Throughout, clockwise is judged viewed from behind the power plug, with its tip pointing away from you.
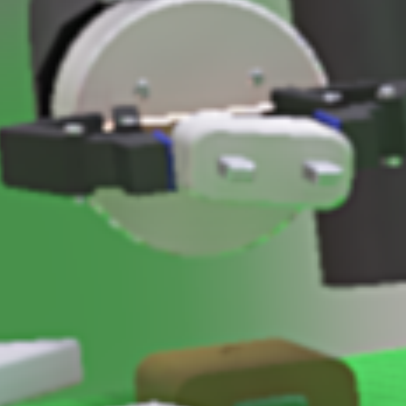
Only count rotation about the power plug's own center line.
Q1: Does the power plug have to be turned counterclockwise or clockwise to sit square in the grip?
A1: Clockwise
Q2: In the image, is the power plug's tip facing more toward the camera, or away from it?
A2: Toward
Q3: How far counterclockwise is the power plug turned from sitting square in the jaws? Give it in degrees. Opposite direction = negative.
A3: 10
